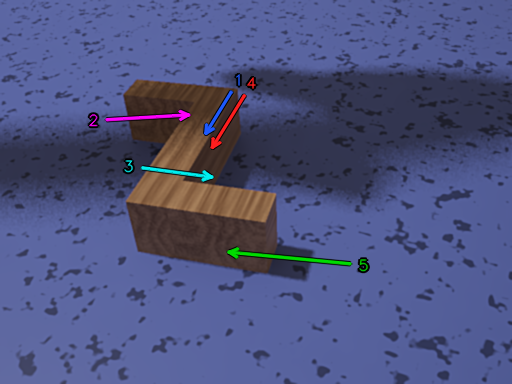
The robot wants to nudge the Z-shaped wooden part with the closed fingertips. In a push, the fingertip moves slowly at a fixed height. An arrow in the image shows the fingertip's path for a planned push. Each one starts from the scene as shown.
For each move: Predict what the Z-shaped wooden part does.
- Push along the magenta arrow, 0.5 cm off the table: It slides, and turns clockwise by about 25° (seen from above).
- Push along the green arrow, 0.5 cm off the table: It slides, and turns clockwise by about 20° (seen from above).
